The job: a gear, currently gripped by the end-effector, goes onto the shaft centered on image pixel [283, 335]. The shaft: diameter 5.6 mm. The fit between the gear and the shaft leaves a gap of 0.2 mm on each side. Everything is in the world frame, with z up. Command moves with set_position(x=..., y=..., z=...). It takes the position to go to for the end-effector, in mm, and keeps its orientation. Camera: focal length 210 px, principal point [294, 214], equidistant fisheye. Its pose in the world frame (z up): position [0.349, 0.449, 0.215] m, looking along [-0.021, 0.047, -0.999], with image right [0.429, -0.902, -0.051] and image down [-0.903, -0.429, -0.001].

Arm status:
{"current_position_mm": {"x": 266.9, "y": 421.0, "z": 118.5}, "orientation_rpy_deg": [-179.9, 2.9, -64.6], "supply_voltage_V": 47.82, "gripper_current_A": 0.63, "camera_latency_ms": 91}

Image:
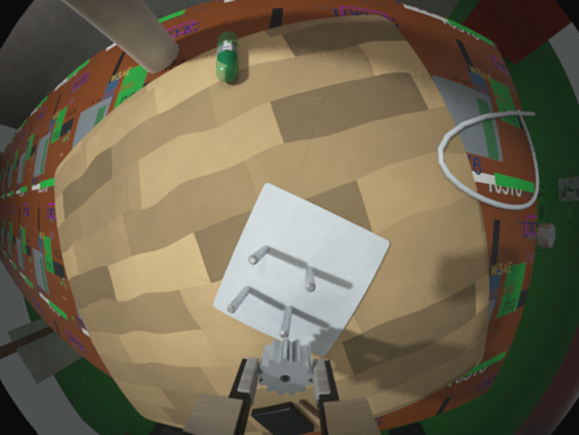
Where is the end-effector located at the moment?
{"x": 266.9, "y": 421.0, "z": 118.5}
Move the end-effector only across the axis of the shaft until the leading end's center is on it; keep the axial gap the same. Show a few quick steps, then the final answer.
Now at {"x": 266.9, "y": 421.0, "z": 118.5}
Move by {"x": 13.4, "y": 8.0, "z": 0.0}
x: 266.9 + 13.4 = 280.3
y: 421.0 + 8.0 = 429.0
z: 118.5 + 0.0 = 118.5
=> set_position(x=280.3, y=429.0, z=118.5)
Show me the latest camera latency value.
91 ms
